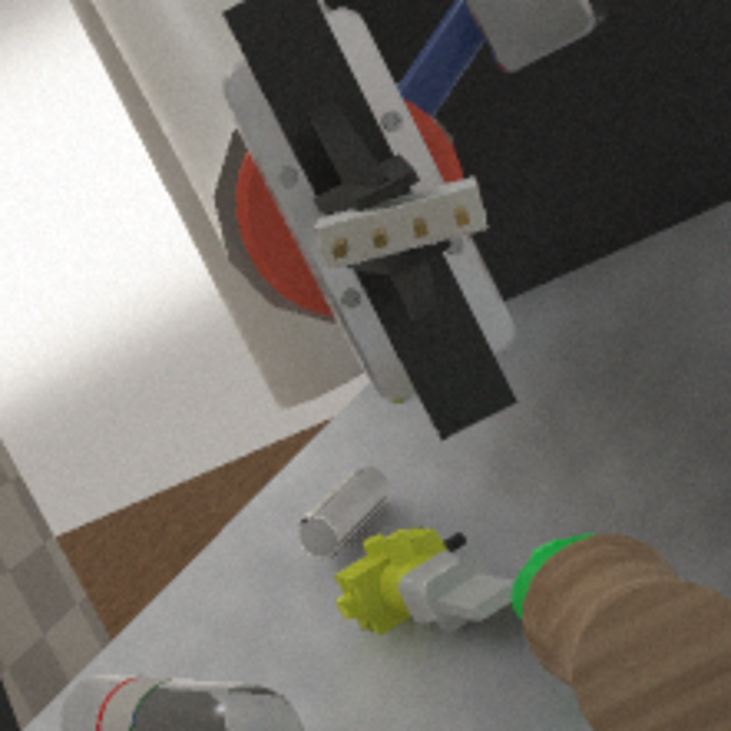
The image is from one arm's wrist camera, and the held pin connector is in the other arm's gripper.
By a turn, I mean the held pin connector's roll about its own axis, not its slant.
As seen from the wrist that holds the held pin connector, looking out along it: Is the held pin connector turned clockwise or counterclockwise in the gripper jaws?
counterclockwise

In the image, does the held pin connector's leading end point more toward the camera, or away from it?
toward

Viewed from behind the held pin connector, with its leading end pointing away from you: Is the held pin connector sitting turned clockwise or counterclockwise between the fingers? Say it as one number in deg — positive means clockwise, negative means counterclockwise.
-12.5

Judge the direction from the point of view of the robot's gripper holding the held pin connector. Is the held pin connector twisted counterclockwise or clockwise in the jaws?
counterclockwise

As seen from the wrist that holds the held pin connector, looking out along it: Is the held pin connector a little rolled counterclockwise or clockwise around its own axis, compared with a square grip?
counterclockwise
